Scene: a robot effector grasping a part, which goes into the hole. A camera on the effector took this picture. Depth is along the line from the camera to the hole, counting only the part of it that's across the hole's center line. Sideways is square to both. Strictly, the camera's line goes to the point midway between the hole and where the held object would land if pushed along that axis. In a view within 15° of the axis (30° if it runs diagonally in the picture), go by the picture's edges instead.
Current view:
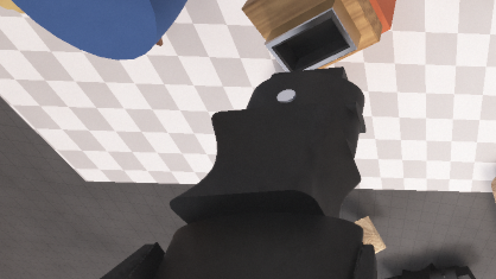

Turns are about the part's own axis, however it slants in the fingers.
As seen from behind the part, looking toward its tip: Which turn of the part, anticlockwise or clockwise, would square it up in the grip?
clockwise
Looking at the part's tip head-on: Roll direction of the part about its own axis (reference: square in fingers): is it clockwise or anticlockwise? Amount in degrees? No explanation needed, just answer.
6 deg clockwise
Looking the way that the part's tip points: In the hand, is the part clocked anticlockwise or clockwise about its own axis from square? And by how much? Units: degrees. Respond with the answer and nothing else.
6 deg anticlockwise
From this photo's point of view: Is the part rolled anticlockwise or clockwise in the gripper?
anticlockwise
